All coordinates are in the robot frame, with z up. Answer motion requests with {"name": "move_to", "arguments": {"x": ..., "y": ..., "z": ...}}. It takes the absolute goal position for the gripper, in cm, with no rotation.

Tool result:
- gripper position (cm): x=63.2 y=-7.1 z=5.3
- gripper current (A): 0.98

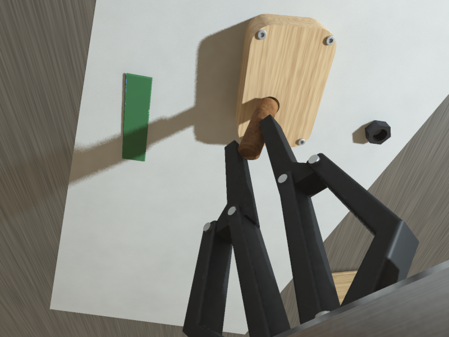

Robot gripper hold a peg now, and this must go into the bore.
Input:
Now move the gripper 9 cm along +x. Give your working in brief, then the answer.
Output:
Now at x=63.2 y=-7.1 z=5.3
Move by x=9.0 y=0.0 z=0.0
x: 63.2 + 9.0 = 72.2
y: -7.1 + 0.0 = -7.1
z: 5.3 + 0.0 = 5.3
Answer: {"name": "move_to", "arguments": {"x": 72.2, "y": -7.1, "z": 5.3}}
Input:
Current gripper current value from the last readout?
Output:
0.98 A
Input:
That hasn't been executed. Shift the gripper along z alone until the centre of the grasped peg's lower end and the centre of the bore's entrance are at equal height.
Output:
{"name": "move_to", "arguments": {"x": 63.2, "y": -7.1, "z": 5.1}}
